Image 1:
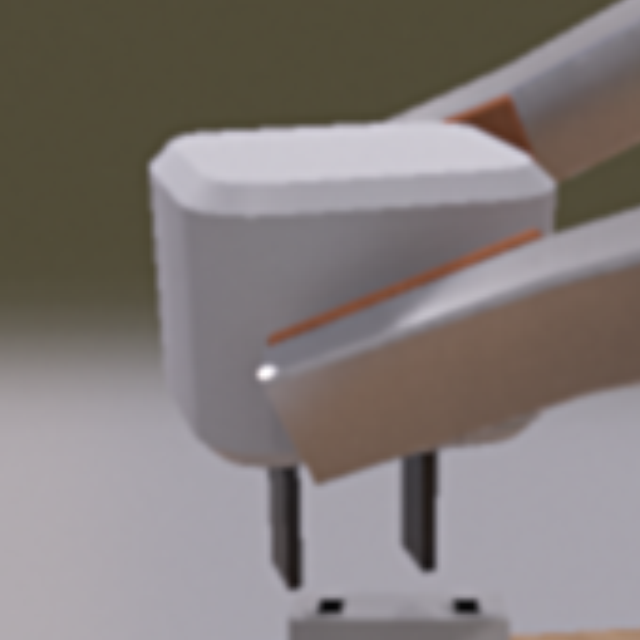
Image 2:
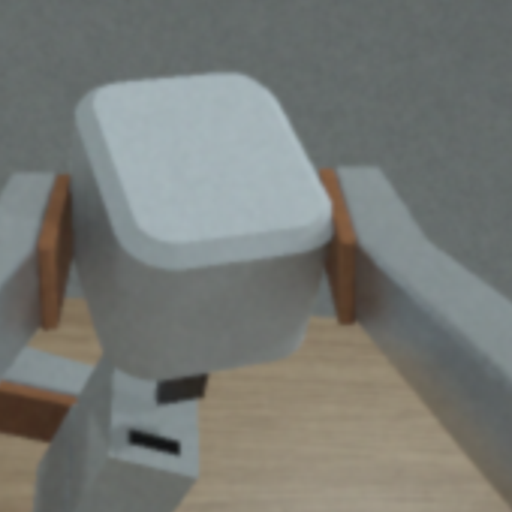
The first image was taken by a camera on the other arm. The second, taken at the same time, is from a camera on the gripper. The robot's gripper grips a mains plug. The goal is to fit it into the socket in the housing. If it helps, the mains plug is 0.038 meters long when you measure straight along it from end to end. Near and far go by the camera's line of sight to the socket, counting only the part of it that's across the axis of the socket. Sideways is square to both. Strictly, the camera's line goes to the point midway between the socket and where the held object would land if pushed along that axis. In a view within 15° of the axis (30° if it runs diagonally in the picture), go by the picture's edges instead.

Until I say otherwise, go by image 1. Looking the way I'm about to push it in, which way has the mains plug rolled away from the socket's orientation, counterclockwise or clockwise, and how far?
Counterclockwise, 17.2°.
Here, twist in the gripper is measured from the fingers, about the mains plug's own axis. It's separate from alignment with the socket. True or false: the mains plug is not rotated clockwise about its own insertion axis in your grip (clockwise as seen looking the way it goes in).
True
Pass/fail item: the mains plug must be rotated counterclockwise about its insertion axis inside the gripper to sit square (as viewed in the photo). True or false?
False
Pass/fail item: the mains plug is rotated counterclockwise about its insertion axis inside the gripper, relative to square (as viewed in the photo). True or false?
True
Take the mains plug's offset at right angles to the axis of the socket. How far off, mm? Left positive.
4.2 mm
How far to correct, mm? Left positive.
-4.2 mm
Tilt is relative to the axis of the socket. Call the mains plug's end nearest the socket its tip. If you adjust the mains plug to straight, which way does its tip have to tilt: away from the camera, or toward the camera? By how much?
Toward the camera, 15.1 degrees
